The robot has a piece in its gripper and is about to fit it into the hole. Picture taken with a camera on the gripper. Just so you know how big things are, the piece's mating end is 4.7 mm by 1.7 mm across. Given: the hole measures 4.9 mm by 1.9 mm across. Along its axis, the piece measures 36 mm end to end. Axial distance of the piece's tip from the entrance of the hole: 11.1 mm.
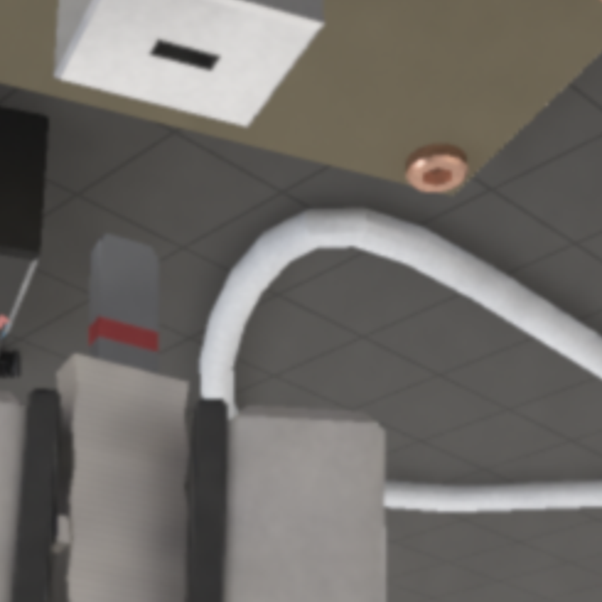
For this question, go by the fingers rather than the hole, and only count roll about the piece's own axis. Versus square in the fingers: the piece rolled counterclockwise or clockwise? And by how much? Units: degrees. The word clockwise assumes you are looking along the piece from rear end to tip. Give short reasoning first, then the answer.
Across its tip, its midline runs from (102, 237) to (146, 250)
Square in the fingers, that would run from (99, 243) to (149, 244)
So it's rolled about 25° clockwise
Final answer: clockwise, 25°
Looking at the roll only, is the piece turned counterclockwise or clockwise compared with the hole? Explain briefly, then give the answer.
Across its tip, its midline runs from (102, 237) to (146, 250)
Matched to the hole, that would run from (101, 239) to (147, 249)
So it's rolled about 7° clockwise
Final answer: clockwise
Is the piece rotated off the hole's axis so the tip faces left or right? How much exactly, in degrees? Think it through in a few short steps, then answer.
Tip at (124, 244)
20 mm back along its center line: (121, 489)
If it were straight, that would be at (115, 495)
The difference has a component of 6.1 px right
At about 14.68 px/mm, that's 6.1 / 14.68 = 0.4 mm
Its rear end leans asin(0.4 / 20) = 1° that way, so its tip points left
Final answer: left, 1°
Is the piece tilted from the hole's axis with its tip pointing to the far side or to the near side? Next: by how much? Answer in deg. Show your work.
Tip at (124, 244)
20 mm back along its center line: (121, 489)
If it were straight, that would be at (115, 495)
The difference has a component of 5.2 px to the near side
At about 5.41 px/mm, that's 5.2 / 5.41 = 1.0 mm
Its rear end leans asin(1.0 / 20) = 3° that way, so its tip points to the far side
Final answer: far side, 3°
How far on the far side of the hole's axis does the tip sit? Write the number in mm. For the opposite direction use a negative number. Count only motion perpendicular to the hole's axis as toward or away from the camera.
8.0
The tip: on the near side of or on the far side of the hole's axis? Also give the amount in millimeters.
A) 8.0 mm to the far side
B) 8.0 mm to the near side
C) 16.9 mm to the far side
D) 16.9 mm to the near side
A
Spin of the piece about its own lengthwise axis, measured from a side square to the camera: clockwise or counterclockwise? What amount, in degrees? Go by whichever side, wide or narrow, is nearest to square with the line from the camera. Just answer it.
clockwise, 26°
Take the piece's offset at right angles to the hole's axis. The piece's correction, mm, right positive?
4.0 mm
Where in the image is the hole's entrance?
(185, 55)
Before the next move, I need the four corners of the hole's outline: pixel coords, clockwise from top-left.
(157, 38), (221, 55), (211, 71), (148, 54)
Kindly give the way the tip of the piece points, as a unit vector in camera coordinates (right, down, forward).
[0.00, -0.89, 0.45]
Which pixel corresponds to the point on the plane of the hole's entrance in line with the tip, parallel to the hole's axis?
(129, 120)
